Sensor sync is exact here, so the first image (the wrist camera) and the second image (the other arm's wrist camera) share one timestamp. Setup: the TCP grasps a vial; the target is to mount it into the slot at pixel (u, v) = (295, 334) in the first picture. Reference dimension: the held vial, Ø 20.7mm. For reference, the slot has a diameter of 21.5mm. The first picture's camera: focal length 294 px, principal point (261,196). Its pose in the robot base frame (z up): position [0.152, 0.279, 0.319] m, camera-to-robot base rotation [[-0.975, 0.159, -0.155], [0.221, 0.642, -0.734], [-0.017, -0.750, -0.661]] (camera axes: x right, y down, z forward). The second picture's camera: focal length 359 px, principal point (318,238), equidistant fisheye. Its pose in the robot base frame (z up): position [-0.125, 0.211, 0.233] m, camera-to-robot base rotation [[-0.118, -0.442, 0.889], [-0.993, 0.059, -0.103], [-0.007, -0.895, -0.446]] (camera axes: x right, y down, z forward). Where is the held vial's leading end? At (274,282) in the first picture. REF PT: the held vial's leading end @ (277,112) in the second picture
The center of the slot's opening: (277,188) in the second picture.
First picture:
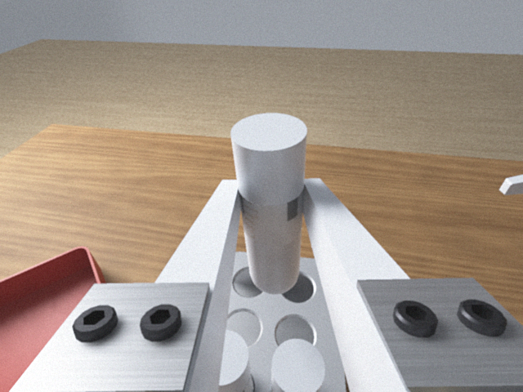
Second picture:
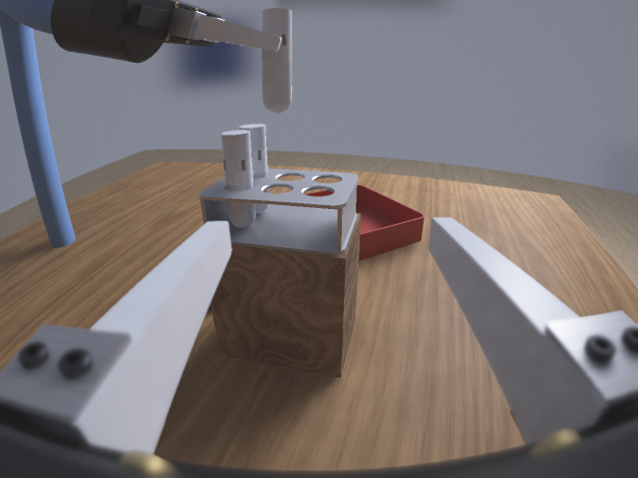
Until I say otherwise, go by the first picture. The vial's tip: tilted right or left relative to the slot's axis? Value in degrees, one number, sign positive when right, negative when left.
2
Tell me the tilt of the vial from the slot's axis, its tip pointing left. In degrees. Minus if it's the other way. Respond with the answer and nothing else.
-2
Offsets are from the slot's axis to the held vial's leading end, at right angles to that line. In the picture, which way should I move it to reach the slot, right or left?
right
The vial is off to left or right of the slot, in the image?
Left
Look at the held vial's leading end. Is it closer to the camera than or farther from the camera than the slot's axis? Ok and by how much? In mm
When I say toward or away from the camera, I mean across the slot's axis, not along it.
2.1 mm closer
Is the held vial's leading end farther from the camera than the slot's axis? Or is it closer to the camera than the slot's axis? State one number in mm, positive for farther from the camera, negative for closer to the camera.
-2.1
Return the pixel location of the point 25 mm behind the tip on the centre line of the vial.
(273,245)
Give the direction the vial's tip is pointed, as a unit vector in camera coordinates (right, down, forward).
[0.05, 0.75, 0.66]
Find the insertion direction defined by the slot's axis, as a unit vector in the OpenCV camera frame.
[0.02, 0.75, 0.66]
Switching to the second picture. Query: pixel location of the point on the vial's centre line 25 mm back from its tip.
(276,78)
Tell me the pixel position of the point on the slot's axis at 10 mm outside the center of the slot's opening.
(276,175)
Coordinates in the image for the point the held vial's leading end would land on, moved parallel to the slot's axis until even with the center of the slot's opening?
(280,183)
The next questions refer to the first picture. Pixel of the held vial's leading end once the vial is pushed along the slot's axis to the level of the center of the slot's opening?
(273,335)
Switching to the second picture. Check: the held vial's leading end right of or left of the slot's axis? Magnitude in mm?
2.2 mm right
